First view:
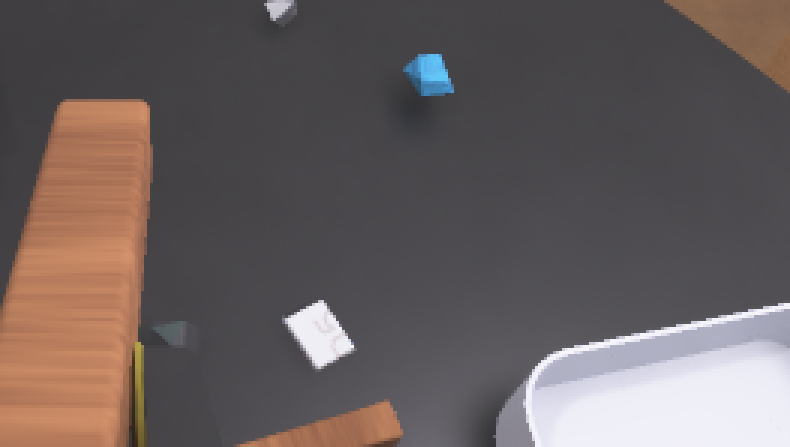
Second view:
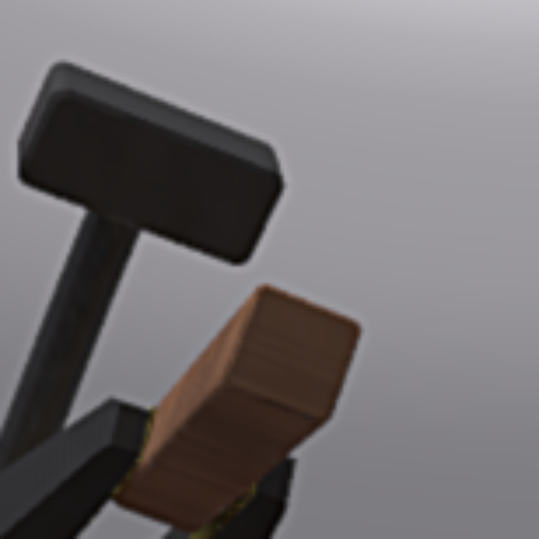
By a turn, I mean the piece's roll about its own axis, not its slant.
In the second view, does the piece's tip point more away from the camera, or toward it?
toward
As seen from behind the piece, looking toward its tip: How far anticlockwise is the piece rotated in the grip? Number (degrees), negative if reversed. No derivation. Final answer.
+4.4
